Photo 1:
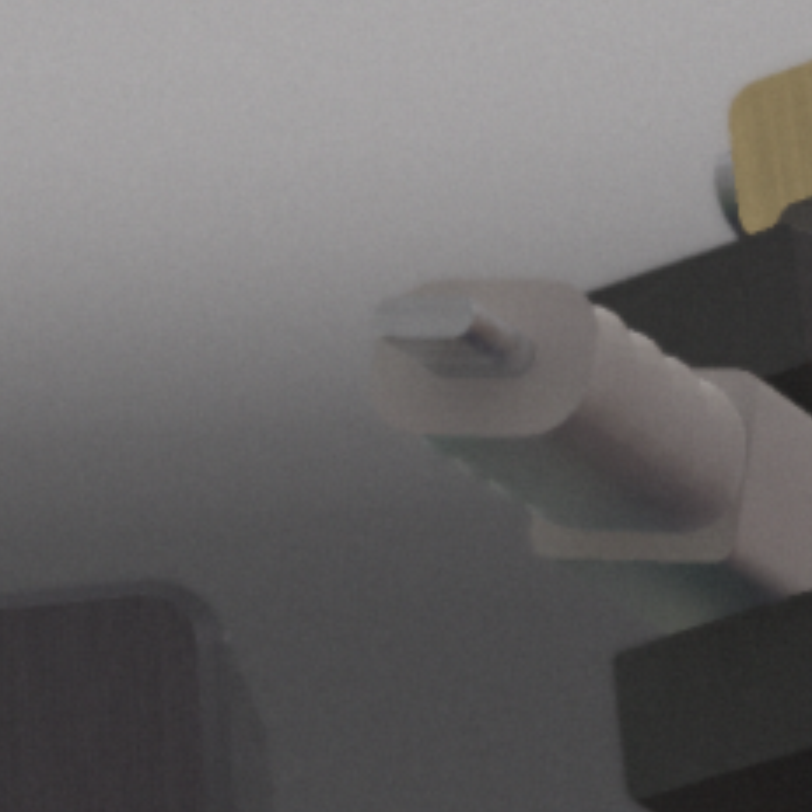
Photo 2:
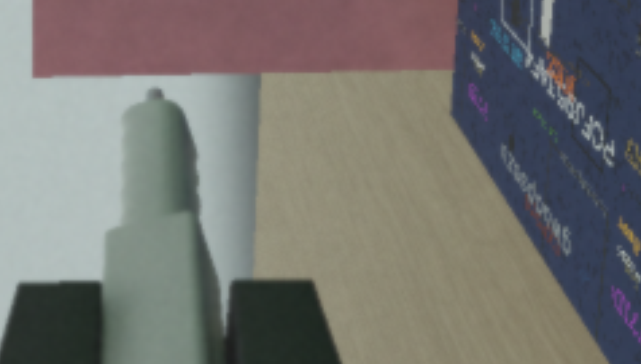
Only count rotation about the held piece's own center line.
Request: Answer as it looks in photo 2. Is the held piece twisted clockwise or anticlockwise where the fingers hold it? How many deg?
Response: 17° anticlockwise
